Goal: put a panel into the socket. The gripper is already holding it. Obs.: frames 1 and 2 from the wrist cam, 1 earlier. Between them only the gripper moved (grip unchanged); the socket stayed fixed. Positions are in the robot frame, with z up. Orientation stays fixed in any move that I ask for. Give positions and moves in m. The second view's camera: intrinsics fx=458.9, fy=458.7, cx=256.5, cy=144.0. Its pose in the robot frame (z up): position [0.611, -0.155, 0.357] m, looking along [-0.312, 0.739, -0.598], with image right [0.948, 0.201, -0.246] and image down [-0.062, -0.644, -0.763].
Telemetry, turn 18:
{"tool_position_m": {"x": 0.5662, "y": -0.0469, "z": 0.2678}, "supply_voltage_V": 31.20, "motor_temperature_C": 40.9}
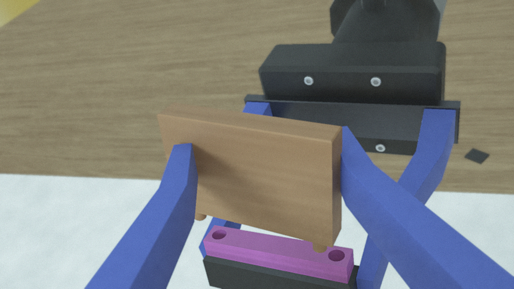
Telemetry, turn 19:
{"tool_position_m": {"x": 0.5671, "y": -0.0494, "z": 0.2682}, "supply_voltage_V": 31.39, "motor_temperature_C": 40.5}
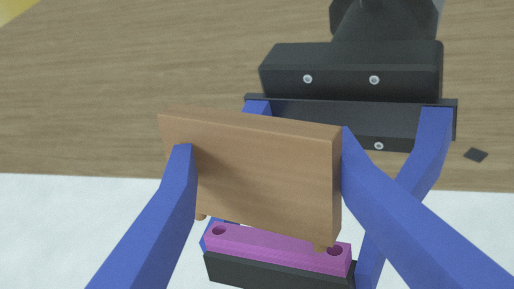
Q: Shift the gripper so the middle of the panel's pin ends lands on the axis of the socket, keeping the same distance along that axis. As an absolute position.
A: {"x": 0.5702, "y": -0.0423, "z": 0.2667}
